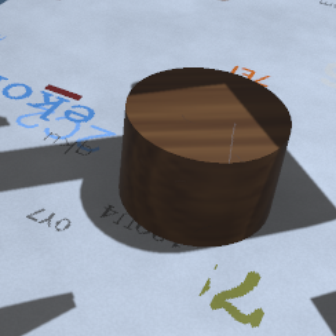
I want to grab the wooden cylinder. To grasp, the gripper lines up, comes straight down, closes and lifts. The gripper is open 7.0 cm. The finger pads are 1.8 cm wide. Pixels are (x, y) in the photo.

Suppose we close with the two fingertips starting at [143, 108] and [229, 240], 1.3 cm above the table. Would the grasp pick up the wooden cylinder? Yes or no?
Yes
